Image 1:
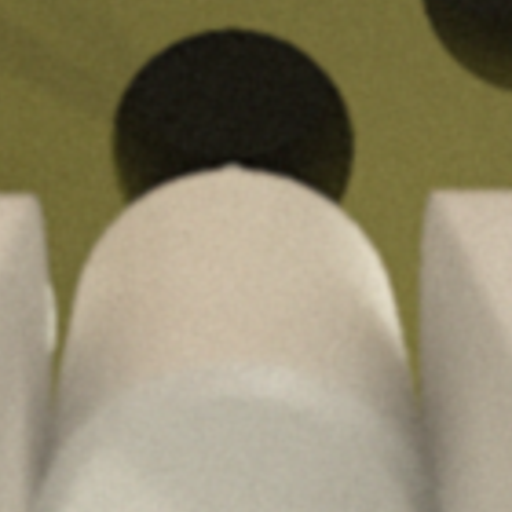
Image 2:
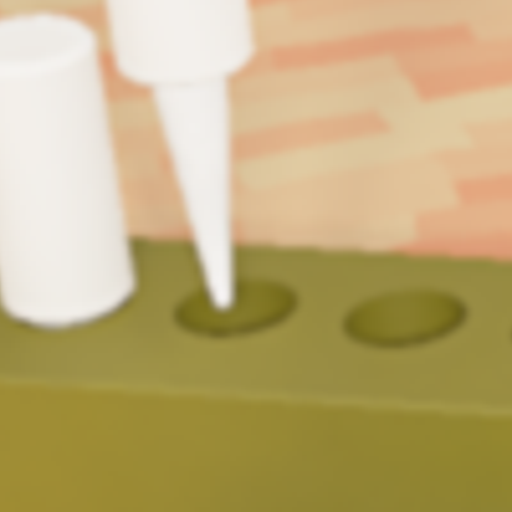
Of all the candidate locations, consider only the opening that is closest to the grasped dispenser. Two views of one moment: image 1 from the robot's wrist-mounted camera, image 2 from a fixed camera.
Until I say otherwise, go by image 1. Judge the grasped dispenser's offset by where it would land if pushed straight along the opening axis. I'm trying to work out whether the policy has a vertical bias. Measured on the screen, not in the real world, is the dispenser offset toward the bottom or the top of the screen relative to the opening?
Bottom
